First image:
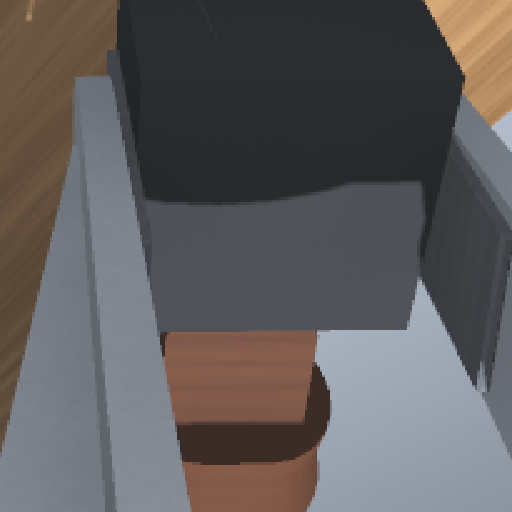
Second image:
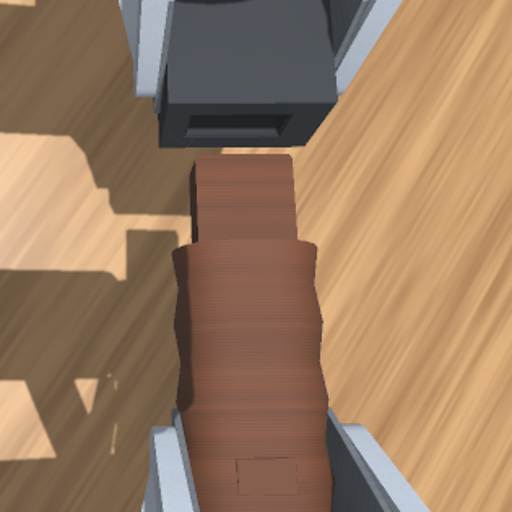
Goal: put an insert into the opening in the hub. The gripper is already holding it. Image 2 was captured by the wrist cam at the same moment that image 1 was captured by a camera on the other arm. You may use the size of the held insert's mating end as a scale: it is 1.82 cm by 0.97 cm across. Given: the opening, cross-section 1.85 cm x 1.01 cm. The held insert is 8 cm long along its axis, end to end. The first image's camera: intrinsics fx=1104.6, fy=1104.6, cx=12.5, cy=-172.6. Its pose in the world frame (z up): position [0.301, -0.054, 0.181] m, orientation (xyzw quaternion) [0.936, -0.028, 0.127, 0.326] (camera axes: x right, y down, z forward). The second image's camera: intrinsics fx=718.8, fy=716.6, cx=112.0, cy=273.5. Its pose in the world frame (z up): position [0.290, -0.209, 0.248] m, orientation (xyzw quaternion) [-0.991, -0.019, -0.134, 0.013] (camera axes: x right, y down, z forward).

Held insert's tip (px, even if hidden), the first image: (235, 297)
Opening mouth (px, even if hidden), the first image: (239, 254)
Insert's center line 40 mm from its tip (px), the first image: (212, 491)
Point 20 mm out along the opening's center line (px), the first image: (226, 363)
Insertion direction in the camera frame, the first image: [-0.02, -0.88, -0.47]
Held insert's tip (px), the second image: (238, 162)
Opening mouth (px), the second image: (236, 126)
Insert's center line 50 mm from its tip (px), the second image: (252, 425)
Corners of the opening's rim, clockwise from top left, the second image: (192, 116), (290, 115), (277, 136), (186, 136)
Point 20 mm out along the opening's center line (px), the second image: (241, 224)
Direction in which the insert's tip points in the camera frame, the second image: [-0.01, -0.98, 0.20]
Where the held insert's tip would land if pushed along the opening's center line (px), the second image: (236, 126)
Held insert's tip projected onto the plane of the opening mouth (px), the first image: (240, 254)

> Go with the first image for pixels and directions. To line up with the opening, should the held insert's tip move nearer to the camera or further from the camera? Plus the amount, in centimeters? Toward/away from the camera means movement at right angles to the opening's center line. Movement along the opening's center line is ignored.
0.0 cm

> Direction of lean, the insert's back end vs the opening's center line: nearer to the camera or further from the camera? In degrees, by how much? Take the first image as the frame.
0°
